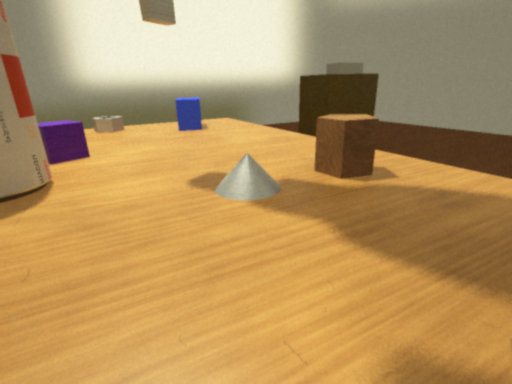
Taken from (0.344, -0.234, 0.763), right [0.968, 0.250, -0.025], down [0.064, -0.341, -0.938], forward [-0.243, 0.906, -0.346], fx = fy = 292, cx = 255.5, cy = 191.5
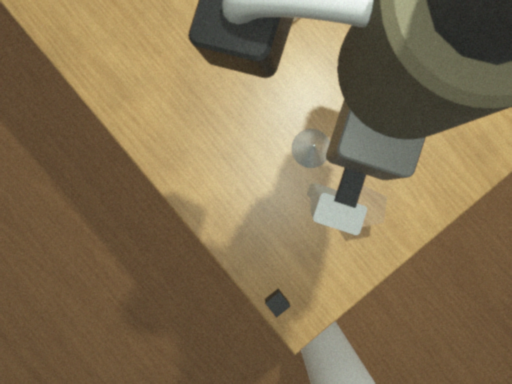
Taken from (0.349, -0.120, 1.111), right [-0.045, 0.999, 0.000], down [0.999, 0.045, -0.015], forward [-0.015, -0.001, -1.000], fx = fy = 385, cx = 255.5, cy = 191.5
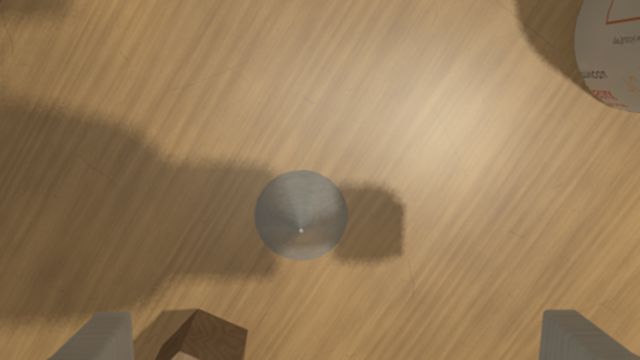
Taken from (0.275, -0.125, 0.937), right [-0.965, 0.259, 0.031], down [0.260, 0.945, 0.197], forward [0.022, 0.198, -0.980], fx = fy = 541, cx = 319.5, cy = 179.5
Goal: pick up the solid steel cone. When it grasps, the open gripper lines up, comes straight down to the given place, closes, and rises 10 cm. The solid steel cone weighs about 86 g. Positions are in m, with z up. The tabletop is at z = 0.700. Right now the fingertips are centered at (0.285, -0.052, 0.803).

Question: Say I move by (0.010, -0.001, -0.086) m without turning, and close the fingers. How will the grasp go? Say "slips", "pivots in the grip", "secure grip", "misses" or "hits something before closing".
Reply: slips
